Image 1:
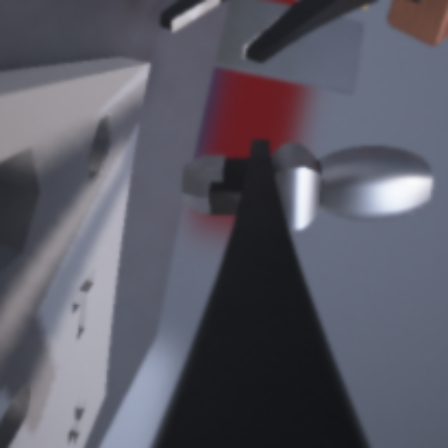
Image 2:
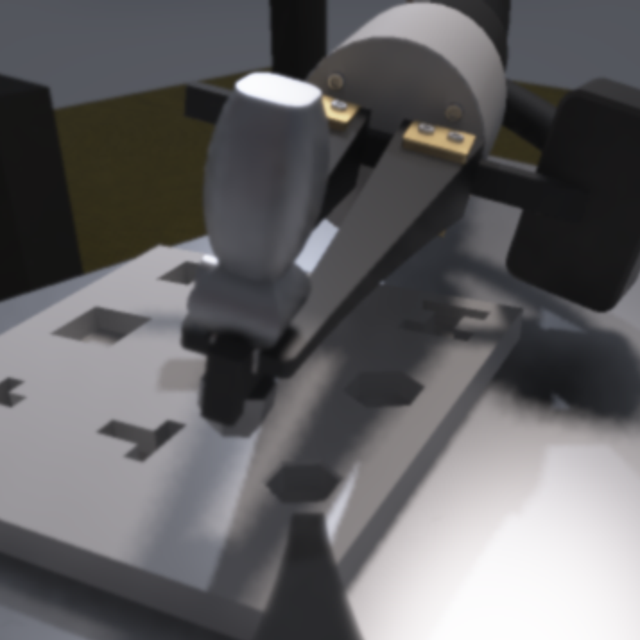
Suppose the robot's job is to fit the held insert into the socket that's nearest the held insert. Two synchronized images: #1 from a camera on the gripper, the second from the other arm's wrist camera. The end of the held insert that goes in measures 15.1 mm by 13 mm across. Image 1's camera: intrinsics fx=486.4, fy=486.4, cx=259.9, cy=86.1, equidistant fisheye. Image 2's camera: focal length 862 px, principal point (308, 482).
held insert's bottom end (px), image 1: (184, 184)

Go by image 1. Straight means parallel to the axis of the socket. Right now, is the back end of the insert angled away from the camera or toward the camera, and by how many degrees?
Toward the camera, 4 degrees
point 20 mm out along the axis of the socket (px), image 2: (300, 401)
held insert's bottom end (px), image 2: (233, 423)

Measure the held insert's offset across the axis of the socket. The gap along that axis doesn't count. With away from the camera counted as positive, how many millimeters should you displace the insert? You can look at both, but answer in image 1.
-14.9 mm
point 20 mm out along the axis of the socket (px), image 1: (182, 168)

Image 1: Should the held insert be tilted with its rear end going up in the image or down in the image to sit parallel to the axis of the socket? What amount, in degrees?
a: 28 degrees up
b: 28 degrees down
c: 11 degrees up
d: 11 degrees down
d

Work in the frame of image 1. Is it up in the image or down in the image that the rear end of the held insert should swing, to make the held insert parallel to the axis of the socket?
down
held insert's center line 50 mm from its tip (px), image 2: (267, 176)
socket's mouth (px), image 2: (302, 480)
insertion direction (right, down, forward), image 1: [-0.98, -0.21, -0.03]
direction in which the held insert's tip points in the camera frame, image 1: [-1.00, 0.00, 0.00]
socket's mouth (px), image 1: (100, 148)
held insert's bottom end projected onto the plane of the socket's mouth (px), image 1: (111, 166)
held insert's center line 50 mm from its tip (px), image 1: (375, 182)
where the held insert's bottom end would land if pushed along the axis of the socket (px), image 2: (240, 504)

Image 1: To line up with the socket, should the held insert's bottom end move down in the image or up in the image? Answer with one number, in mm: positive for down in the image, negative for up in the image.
-3.7

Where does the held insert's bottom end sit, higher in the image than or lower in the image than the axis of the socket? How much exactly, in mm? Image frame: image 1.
lower, 3.7 mm

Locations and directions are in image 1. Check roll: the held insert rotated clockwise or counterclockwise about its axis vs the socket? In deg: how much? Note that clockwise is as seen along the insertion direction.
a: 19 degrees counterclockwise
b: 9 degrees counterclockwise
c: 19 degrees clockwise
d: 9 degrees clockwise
b
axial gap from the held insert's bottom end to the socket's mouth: 20.0 mm

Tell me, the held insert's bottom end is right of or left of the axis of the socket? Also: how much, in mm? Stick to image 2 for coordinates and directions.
left, 13.6 mm
